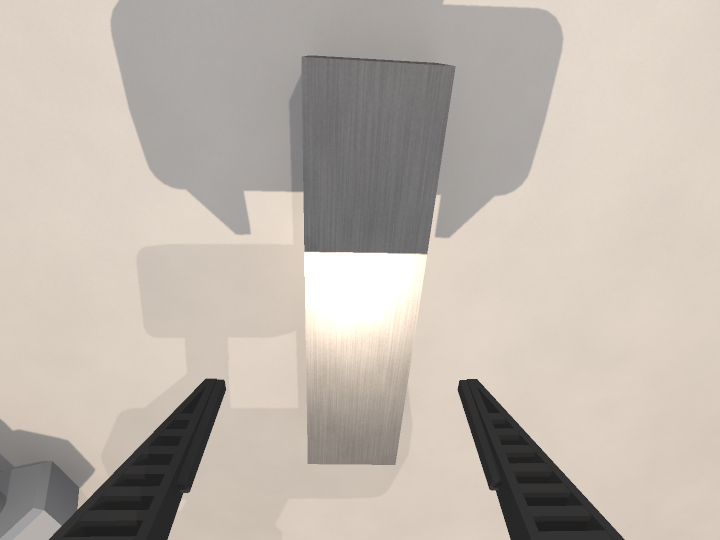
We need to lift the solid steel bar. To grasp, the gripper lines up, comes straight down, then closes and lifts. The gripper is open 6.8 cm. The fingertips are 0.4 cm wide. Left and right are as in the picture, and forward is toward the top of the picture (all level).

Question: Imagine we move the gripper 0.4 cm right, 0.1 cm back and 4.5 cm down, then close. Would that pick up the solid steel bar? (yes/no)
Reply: yes
